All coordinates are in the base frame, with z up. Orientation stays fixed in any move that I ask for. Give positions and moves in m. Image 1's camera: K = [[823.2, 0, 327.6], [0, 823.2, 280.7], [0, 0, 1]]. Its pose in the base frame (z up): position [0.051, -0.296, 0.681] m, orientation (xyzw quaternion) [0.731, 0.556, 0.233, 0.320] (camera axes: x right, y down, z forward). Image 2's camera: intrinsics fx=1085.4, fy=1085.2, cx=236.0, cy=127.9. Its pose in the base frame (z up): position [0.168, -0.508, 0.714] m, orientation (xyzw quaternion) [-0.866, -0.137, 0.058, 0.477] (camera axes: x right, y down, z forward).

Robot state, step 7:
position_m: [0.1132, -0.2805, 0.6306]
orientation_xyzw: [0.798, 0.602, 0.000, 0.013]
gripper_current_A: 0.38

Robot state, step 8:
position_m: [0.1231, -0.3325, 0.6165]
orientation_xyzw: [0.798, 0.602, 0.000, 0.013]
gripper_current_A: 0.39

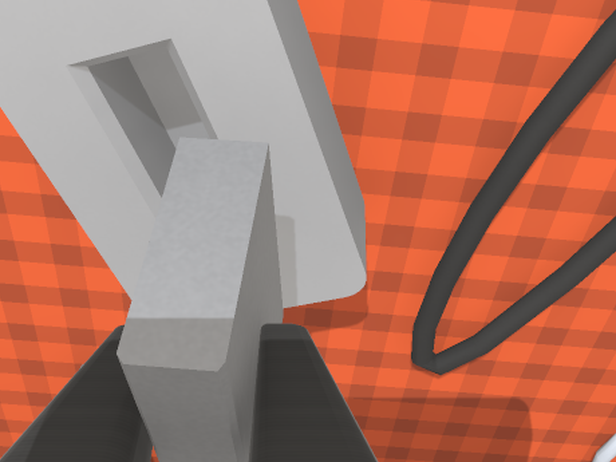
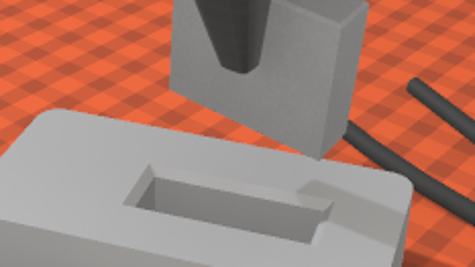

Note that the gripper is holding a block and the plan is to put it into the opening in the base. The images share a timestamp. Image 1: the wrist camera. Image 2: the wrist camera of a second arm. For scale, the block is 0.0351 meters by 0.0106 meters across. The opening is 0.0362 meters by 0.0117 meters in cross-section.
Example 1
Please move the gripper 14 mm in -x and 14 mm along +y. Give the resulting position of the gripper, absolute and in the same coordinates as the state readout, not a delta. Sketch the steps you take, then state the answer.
Now at [0.1231, -0.3325, 0.6165]
Move by [-0.0140, 0.0140, 0.0000]
x: 0.1231 - 0.0140 = 0.1091
y: -0.3325 + 0.0140 = -0.3185
z: 0.6165 + 0.0000 = 0.6165
Answer: [0.1091, -0.3185, 0.6165]
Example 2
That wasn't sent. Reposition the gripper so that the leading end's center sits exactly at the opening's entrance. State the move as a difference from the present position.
[-0.0019, -0.0104, -0.0152]
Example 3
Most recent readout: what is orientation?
[0.798, 0.602, 0.000, 0.013]
